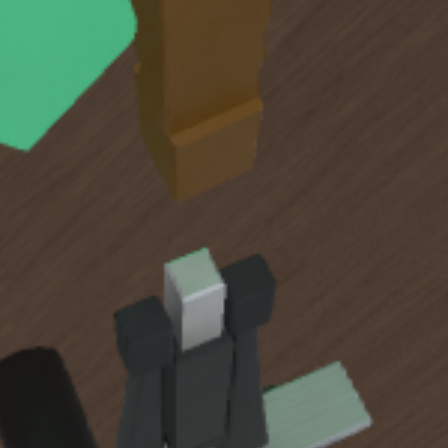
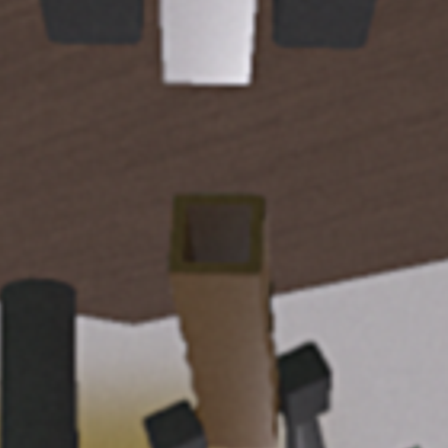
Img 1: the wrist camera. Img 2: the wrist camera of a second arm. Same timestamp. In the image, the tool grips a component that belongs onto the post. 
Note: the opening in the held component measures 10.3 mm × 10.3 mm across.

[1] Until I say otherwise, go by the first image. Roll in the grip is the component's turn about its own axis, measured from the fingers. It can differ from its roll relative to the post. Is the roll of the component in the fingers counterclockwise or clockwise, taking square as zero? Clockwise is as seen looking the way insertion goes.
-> Counterclockwise

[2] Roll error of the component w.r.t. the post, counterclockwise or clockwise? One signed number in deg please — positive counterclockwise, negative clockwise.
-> 2.0

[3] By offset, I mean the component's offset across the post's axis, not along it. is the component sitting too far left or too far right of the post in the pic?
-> too far left

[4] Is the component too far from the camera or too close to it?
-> Too close to the camera, by 3.0 mm.

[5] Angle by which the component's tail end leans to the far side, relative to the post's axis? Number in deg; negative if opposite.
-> -10.1

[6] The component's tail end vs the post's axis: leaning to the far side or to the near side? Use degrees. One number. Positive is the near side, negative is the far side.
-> 10.1
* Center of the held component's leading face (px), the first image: (196, 148)
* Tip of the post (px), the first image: (194, 273)
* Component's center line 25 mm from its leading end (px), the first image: (198, 86)
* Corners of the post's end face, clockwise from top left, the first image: (168, 264), (204, 250), (221, 282), (185, 297)
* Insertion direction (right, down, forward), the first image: [-0.03, 0.47, 0.88]
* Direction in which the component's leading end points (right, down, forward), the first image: [-0.03, 0.30, 0.95]
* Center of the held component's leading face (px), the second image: (216, 233)
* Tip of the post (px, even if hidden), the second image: (207, 48)
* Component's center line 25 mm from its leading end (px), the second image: (226, 305)
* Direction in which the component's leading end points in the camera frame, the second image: [-0.05, -0.47, -0.88]
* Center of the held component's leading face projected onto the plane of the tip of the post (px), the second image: (223, 67)
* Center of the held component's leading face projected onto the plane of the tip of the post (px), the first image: (191, 286)

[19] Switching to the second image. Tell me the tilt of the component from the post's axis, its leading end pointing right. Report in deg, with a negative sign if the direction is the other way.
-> -4.6

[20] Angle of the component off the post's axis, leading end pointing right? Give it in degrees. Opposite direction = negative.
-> -4.6
